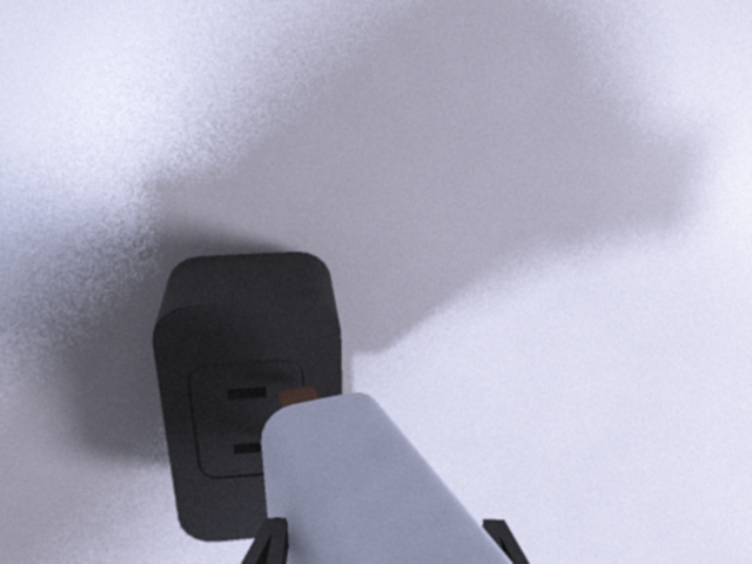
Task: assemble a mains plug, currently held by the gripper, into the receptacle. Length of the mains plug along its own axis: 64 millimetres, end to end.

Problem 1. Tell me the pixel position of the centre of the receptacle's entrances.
(249, 421)
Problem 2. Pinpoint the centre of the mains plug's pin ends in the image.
(296, 421)
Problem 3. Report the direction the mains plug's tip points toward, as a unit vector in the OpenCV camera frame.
[-0.36, -0.29, 0.88]
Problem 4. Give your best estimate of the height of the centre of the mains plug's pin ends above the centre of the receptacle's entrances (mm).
4 mm
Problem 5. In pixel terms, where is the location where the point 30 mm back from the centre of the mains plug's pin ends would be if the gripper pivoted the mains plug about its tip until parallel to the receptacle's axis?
(303, 539)
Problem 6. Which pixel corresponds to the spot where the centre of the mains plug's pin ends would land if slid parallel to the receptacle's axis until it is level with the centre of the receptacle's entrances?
(295, 411)
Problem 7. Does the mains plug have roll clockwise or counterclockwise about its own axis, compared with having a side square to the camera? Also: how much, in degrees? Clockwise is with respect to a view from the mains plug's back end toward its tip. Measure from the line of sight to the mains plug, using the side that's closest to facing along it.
Clockwise, 23 degrees
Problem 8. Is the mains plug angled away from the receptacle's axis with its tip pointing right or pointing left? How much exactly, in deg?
Left, 13 degrees
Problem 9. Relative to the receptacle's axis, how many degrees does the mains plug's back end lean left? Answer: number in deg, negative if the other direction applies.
-13
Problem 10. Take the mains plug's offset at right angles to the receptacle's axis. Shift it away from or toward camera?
Away
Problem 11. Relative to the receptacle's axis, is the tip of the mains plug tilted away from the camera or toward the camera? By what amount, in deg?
Away, 7 degrees
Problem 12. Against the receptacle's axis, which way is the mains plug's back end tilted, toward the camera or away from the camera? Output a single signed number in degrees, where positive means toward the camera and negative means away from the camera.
7
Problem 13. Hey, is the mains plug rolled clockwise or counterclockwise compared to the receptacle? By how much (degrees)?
0 degrees
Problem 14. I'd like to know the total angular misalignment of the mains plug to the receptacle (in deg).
15 degrees
